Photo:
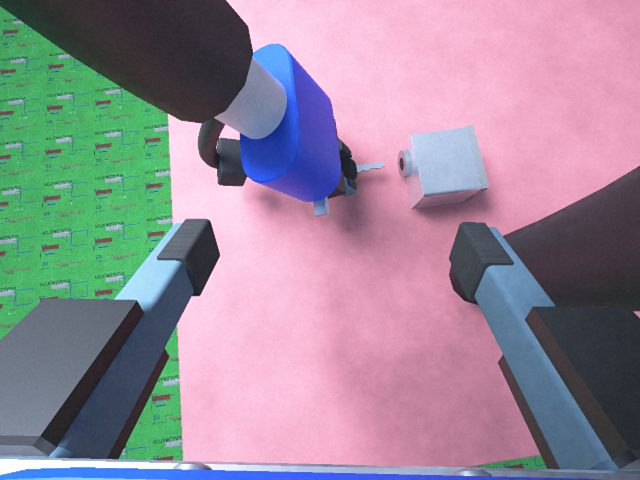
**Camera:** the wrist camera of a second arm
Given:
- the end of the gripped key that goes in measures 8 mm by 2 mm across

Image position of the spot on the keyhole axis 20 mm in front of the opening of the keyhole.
(383, 166)

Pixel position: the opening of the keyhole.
(401, 164)

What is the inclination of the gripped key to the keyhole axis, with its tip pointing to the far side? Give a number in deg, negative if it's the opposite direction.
-2

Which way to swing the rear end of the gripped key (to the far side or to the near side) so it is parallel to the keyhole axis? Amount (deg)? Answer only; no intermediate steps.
2° to the near side

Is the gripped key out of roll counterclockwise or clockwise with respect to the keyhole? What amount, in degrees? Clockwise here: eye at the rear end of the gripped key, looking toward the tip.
Hard to tell from this view: probably between 13° clockwise and 48° counterclockwise. A closer look or another angle would help.

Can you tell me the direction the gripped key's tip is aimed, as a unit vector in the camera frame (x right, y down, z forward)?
[0.99, -0.13, 0.01]

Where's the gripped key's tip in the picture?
(384, 165)

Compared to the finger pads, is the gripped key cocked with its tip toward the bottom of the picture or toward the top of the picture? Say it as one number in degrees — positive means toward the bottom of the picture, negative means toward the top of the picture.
0

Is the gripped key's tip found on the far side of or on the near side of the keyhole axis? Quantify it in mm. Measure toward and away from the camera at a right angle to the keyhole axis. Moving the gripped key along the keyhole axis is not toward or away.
Can't tell exactly from this view: probably between 8.0 mm to the near side and 7.0 mm to the far side. I'd look again from closer, or from another side.

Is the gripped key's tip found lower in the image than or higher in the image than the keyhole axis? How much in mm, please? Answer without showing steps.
1.1 mm higher
